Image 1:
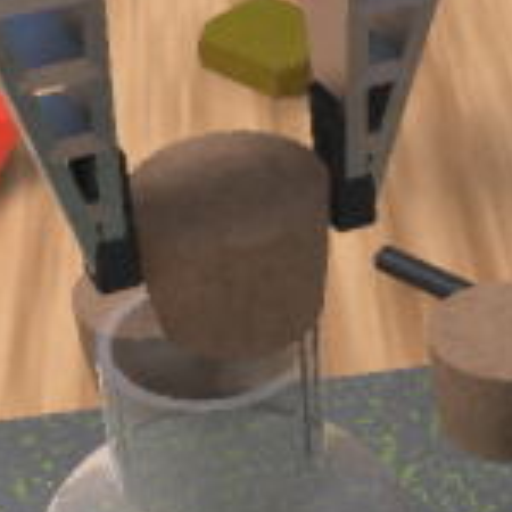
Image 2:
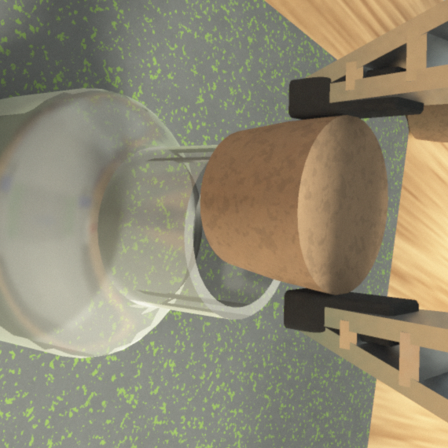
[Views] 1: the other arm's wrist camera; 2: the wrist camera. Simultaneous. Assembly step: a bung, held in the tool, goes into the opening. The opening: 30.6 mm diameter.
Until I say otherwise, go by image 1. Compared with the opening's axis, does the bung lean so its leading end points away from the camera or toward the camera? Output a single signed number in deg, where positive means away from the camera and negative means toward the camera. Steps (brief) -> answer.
Leading end at x=240, y=306
20 mm back along its center line: x=227, y=202
If it were straight, that would be at x=232, y=201
The difference has a component of 0.8 px toward the camera
At about 3.62 px/mm, that's 0.8 / 3.62 = 0.2 mm
Its rear end leans asin(0.2 / 20) = 1° that way, so its leading end points away from the camera
Final answer: 1
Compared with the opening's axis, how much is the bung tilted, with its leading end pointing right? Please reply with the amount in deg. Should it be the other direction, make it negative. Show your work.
Leading end at x=240, y=306
20 mm back along its center line: x=227, y=202
If it were straight, that would be at x=232, y=201
The difference has a component of 4.7 px left
At about 6.57 px/mm, that's 4.7 / 6.57 = 0.7 mm
Its rear end leans asin(0.7 / 20) = 2° that way, so its leading end points right
Final answer: 2
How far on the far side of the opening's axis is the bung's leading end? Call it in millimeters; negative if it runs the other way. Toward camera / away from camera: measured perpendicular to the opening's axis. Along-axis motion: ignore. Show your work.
Image 1: leading end at x=240, y=306, opening at x=207, y=338
Image 2: leading end at x=244, y=198, opening at x=243, y=231
Let g be the gap along the axis, d the offset away from image 1's camera, and s the offset to the right in image 1
s ≈ 5.6 mm
In image 1 it looks 4.6 mm out along the axis: 0.79 g + 0.61 d - 0.01 s = 4.6
In image 2 it looks -0.2 mm out along the axis: 0.79 g - 0.59 d + 0.15 s = -0.2
Solving: g = 2.2 mm, d = 4.7 mm
Final answer: 4.7
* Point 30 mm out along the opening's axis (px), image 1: x=192, y=178
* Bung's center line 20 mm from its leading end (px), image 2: x=332, y=204
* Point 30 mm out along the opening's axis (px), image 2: x=378, y=239
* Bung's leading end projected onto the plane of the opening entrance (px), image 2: x=235, y=198
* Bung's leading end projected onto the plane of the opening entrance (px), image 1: x=241, y=318
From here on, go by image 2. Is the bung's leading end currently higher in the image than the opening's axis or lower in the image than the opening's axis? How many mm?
Higher, 6.7 mm
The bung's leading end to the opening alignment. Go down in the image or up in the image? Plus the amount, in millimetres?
Down, 6.7 mm
